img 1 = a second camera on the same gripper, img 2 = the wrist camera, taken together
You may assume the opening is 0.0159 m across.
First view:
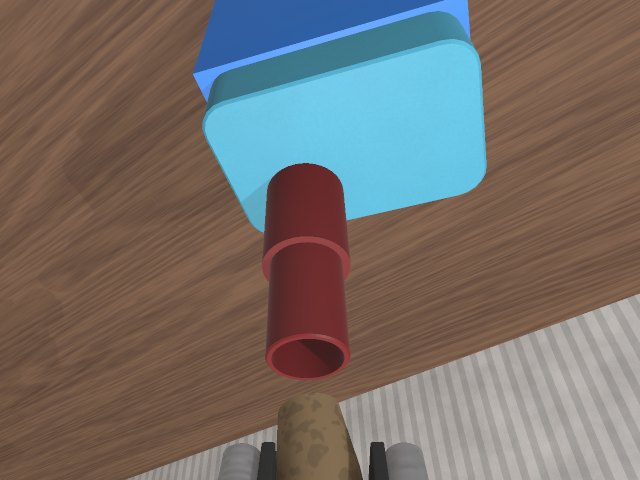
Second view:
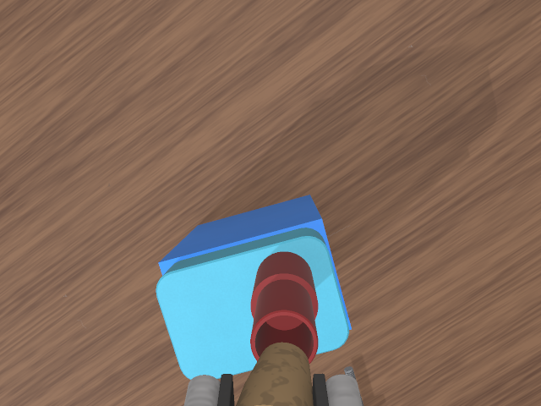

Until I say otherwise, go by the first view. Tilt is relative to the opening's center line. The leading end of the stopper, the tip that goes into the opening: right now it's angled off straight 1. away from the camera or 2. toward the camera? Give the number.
1
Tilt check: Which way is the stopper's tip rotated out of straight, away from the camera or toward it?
The tip is rotated 4° away from the camera.
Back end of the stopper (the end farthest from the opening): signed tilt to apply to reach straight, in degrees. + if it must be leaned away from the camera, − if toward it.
4°
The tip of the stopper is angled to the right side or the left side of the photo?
It is angled to the left side.
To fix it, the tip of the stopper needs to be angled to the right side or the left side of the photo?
It needs to be angled to the right side.
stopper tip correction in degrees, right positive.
7
